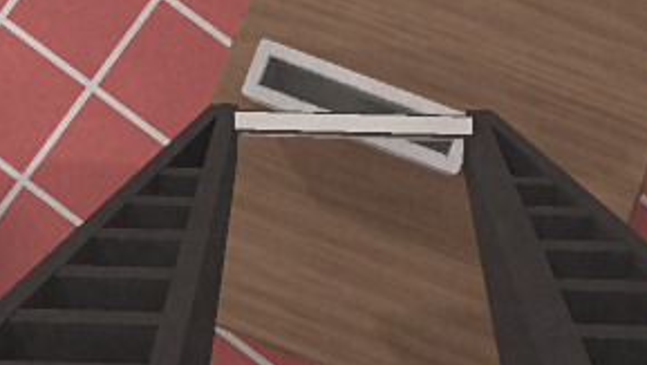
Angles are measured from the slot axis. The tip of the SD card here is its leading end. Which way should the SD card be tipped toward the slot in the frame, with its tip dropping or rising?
dropping
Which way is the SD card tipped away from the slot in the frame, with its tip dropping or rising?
rising
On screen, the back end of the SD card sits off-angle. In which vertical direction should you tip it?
Up
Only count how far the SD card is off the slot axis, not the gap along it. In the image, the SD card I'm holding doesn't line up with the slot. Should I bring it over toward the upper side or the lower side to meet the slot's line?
upper
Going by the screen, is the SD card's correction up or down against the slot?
The correction is up on the screen.
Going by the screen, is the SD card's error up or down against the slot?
The error is down on the screen.
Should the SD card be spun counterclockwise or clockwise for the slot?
Clockwise
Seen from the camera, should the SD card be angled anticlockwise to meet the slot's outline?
No
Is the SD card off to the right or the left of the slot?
It's off to the left.
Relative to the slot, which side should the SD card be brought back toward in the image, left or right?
Right
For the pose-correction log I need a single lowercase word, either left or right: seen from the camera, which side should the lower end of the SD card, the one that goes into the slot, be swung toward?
right
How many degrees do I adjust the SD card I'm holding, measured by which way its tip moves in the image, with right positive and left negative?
2.7°
